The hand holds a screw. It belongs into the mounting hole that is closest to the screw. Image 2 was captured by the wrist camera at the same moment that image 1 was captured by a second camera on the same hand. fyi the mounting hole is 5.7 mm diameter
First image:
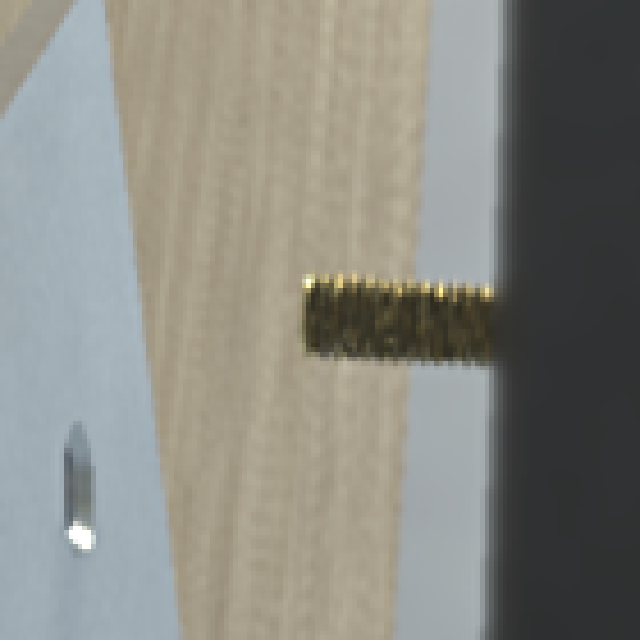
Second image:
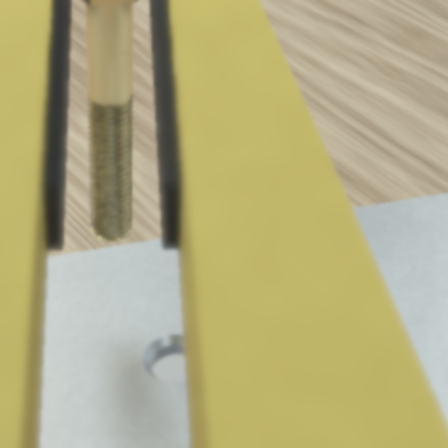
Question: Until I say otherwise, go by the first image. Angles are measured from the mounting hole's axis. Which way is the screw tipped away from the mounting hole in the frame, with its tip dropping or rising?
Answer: rising

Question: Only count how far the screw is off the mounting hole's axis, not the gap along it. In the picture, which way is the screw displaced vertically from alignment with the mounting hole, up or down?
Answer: Up

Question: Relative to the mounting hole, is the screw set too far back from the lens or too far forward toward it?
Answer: Too far back from the lens, 8.1 mm.

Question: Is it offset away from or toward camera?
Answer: Away
